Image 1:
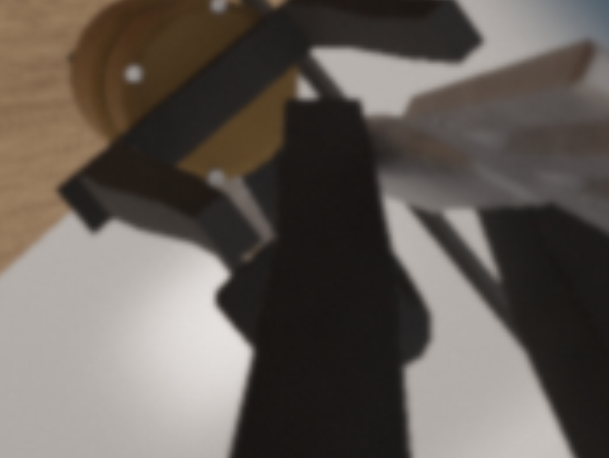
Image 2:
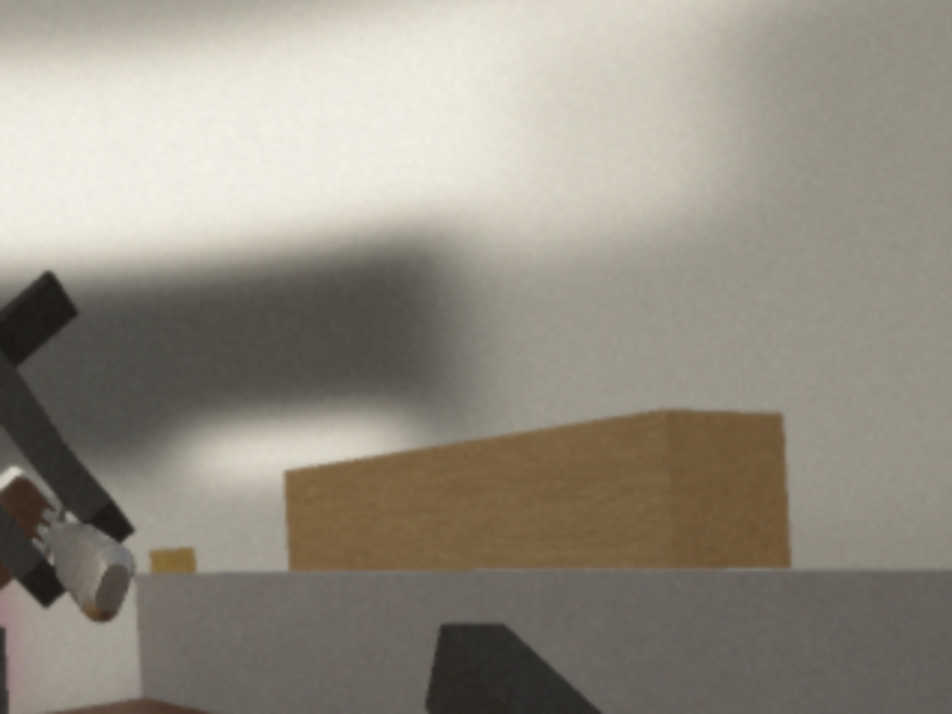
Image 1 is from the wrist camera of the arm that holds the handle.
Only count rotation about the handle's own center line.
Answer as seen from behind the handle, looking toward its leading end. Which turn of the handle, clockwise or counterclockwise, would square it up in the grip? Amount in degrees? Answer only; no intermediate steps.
Counterclockwise, 28.6°
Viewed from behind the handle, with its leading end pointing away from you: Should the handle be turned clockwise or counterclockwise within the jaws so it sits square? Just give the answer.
Counterclockwise
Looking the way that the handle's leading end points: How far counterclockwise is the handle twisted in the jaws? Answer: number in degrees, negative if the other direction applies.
-28.6
